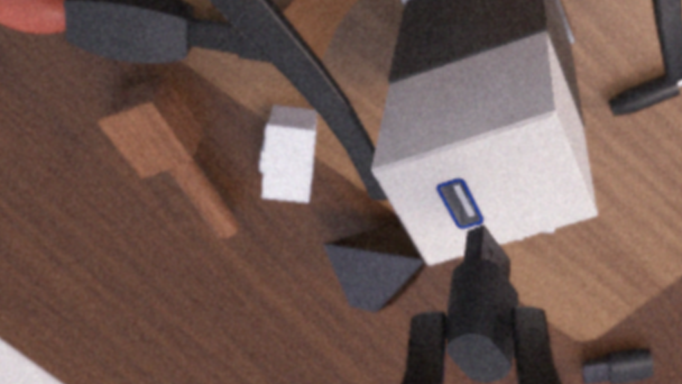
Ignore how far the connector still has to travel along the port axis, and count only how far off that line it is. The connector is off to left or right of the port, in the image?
Right
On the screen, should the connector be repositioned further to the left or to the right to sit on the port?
It should be repositioned further to the left.
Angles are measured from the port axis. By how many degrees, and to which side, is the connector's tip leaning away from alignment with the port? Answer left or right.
3 degrees, right
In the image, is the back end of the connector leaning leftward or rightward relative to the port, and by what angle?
Leftward, 3°
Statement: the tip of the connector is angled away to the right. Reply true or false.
true
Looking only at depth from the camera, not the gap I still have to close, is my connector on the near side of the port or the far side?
It's on the near side.
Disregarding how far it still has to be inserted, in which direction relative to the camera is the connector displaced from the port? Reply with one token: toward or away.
toward
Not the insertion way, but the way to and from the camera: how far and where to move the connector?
2.3 mm farther from the camera
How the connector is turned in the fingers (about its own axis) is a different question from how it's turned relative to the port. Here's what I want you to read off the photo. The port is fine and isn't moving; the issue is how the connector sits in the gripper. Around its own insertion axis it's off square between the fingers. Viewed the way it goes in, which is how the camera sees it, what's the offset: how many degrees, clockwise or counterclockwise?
28 degrees counterclockwise
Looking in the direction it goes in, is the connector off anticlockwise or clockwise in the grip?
anticlockwise
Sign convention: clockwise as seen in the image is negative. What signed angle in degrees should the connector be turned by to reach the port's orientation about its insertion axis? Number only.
-8
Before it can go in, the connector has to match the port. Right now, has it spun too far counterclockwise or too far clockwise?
counterclockwise
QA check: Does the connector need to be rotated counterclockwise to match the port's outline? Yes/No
No
